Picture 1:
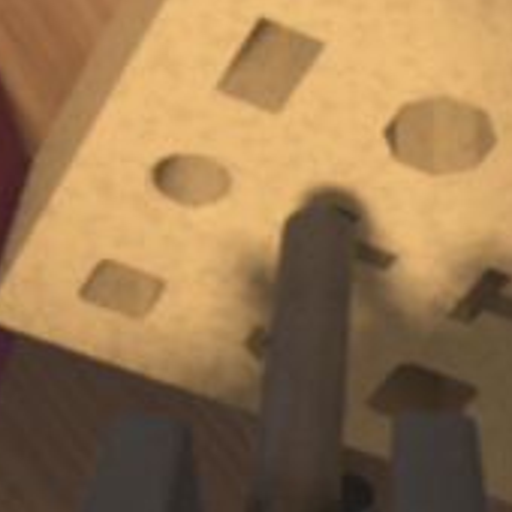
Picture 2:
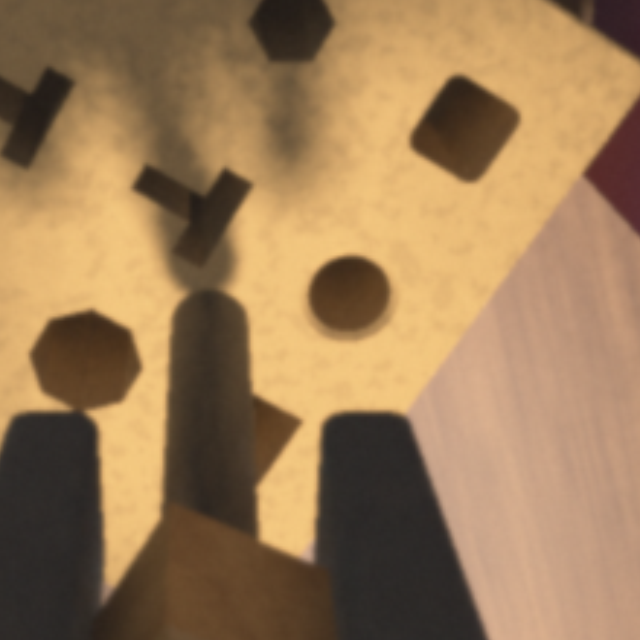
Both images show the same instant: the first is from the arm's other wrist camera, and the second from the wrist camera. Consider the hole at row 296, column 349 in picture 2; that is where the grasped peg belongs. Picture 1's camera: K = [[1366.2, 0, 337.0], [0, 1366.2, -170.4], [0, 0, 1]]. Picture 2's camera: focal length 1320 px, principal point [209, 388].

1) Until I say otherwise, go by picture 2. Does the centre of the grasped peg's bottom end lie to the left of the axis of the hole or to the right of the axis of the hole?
Left
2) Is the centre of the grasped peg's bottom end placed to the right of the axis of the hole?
No
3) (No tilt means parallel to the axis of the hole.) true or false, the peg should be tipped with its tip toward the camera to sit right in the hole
false
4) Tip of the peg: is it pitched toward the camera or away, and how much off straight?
Toward, 7°
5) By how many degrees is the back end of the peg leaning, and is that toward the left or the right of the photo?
2°, toward the left.
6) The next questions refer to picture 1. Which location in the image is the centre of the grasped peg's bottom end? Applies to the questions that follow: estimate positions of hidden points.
[318, 230]
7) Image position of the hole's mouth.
[190, 185]
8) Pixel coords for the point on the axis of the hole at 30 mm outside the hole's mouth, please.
[140, 449]
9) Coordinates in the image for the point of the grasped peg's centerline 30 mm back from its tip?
[293, 491]
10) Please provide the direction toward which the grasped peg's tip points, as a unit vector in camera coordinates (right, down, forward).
[0.06, -0.45, 0.89]
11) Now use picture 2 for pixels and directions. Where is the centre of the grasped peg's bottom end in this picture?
[209, 321]
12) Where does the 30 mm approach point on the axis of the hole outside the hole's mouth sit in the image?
[390, 437]
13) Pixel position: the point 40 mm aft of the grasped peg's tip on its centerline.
[209, 605]
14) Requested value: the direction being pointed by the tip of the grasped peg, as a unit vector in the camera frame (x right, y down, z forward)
[0.00, -0.53, 0.85]
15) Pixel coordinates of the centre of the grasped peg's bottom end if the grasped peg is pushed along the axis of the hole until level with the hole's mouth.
[209, 298]
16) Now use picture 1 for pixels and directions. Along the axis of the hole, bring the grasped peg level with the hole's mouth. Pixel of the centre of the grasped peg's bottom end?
[322, 184]
